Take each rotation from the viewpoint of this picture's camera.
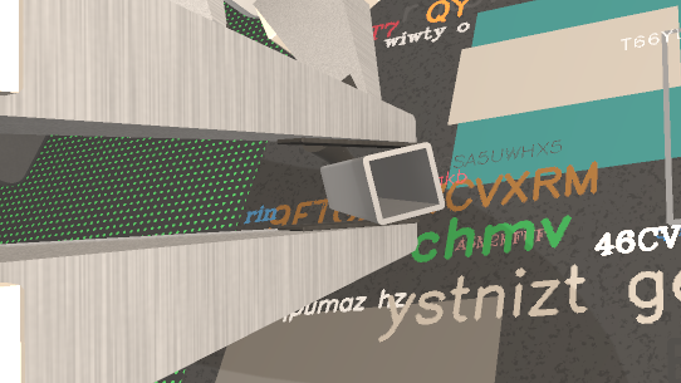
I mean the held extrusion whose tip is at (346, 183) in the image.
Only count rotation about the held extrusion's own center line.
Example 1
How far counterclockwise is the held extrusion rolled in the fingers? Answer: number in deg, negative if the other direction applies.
13

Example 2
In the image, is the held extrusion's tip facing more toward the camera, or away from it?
Away
